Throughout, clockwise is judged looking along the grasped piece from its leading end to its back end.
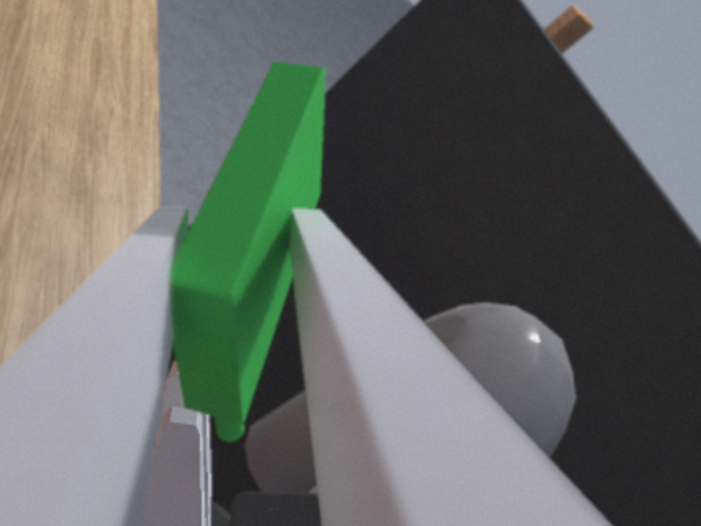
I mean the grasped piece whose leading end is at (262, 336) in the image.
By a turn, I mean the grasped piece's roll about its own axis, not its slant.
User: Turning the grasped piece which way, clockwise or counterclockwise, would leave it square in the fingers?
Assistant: clockwise
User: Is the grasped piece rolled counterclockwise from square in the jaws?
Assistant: yes
